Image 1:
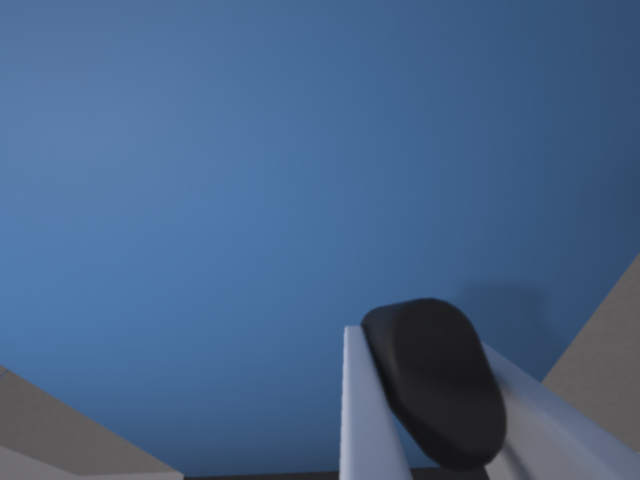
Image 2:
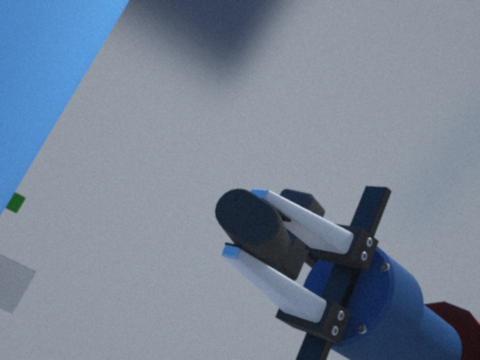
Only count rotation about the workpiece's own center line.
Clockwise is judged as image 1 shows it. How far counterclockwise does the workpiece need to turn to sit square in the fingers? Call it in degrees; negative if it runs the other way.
-12
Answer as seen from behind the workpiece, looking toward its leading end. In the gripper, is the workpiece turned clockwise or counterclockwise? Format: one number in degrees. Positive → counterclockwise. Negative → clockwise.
12
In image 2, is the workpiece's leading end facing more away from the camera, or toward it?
toward
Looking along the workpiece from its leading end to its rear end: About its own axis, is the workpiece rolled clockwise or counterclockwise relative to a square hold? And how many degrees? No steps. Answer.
clockwise, 12°
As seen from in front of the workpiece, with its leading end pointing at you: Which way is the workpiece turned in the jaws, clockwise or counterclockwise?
clockwise
